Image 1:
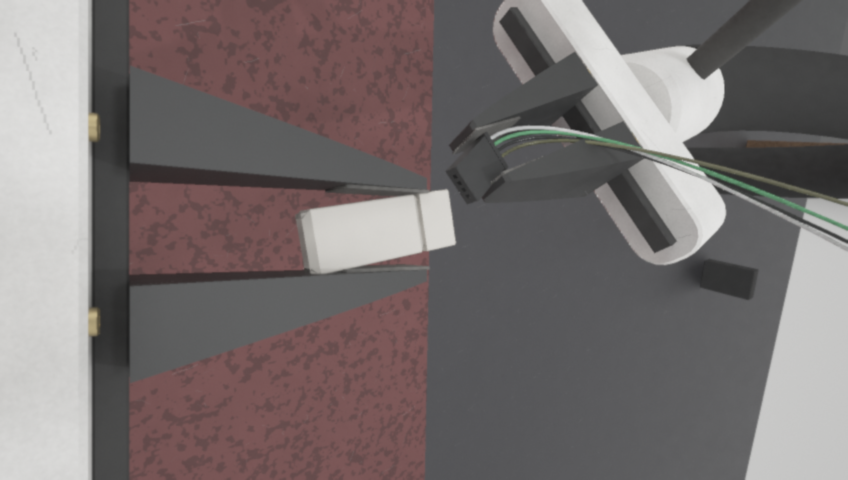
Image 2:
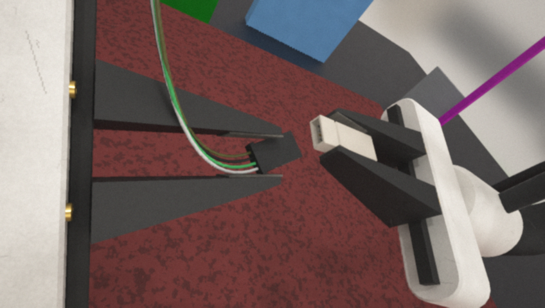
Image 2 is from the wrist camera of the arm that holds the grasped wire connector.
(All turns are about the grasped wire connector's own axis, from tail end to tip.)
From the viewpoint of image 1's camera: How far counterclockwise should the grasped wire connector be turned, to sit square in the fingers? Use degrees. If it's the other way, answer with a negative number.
16

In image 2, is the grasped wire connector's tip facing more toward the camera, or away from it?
away

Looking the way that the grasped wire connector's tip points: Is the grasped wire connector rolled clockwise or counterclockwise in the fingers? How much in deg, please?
counterclockwise, 16°
